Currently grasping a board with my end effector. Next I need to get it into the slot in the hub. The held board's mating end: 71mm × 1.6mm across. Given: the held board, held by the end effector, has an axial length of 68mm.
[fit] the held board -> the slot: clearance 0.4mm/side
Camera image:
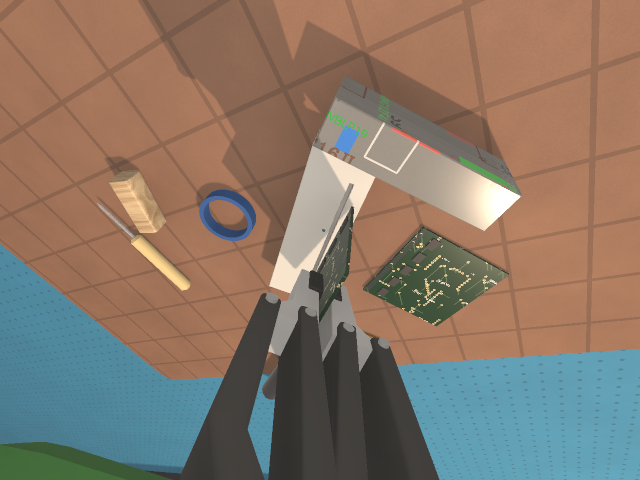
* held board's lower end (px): (326, 255)
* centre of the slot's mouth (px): (330, 232)
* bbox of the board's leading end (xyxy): [303, 207, 353, 296]
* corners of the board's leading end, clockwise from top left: (350, 207), (353, 209), (305, 296), (303, 295)
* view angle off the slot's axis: 39 degrees
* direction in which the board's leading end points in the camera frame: [0.12, -0.46, 0.88]
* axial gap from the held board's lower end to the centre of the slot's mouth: 9 mm
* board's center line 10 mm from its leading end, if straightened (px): (323, 267)
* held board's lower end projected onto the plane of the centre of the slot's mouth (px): (328, 246)

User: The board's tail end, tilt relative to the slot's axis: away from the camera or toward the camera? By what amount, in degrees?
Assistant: toward, 13 degrees

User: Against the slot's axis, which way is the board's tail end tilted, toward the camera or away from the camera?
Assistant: toward

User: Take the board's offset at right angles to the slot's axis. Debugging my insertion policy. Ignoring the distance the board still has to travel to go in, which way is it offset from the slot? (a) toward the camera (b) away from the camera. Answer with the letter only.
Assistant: b

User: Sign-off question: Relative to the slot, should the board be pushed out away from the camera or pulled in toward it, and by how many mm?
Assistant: In toward the camera, 11 mm

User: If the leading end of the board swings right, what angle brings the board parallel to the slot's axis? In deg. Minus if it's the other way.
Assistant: 1

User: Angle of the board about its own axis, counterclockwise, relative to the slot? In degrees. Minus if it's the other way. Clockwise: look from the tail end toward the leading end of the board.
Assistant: -5

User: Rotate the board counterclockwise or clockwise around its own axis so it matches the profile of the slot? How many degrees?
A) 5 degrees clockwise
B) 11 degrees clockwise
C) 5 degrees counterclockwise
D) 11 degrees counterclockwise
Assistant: C
